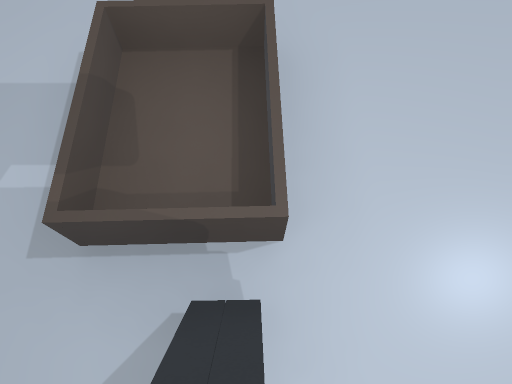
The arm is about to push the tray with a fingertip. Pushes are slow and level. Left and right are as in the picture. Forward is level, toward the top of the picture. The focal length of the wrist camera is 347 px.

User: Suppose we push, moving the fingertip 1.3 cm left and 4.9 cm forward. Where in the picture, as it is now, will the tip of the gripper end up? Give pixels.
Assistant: (199, 194)

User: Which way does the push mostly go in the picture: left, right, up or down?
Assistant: up

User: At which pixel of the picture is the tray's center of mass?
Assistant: (185, 118)

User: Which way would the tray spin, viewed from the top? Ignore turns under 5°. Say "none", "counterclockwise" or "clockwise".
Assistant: none

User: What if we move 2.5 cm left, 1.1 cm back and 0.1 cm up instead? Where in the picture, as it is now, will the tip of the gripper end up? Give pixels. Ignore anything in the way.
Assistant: (146, 362)

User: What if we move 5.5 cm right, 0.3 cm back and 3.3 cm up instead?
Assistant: (437, 329)

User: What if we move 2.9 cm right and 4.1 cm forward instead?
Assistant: (304, 212)
